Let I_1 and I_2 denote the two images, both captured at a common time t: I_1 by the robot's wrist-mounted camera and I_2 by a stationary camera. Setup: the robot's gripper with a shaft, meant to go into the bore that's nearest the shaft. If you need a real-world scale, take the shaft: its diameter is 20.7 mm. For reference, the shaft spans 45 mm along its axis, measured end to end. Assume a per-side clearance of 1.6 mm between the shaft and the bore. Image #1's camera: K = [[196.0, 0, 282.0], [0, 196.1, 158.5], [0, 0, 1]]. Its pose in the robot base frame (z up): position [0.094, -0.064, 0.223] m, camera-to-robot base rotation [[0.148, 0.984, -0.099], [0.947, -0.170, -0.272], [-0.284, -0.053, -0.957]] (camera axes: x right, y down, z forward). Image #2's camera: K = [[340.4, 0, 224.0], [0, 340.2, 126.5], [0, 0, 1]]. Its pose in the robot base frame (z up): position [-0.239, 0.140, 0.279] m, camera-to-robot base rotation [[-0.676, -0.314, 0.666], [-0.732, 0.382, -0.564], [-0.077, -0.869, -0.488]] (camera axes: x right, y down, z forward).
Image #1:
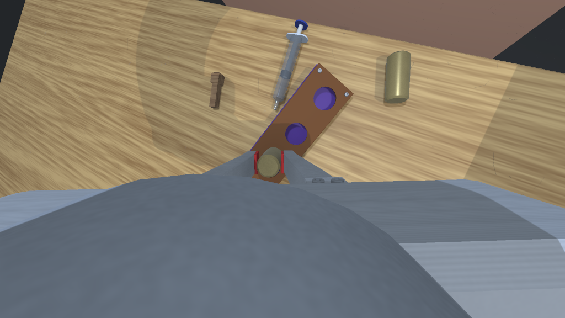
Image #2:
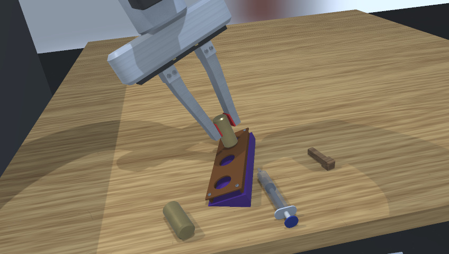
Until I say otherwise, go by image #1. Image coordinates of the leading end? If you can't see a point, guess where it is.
(273, 156)
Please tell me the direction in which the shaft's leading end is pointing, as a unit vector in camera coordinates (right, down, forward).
[0.07, -0.21, 0.97]
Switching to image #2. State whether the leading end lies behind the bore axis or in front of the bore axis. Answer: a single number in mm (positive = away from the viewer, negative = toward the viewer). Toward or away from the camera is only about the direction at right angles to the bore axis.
-13.6
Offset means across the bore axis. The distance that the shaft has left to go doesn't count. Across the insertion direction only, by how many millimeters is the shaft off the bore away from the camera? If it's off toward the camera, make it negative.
-13.6 mm
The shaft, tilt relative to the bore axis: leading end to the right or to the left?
Left
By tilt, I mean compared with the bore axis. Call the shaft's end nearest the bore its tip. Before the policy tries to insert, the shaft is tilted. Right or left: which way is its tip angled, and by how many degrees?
Left, 5 degrees
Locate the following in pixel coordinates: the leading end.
(231, 144)
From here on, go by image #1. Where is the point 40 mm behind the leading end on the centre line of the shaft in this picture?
(268, 165)
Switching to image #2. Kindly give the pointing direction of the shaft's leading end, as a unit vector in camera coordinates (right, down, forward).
[0.39, 0.85, 0.35]
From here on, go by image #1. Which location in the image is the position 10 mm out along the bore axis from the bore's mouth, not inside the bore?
(269, 169)
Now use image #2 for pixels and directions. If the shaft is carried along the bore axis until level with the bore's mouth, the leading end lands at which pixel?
(231, 145)
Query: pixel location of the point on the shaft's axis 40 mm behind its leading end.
(220, 120)
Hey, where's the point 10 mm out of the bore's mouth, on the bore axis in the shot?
(227, 135)
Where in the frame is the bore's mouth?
(230, 141)
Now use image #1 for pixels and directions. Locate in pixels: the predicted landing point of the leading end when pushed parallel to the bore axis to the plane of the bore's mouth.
(273, 156)
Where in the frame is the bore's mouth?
(269, 167)
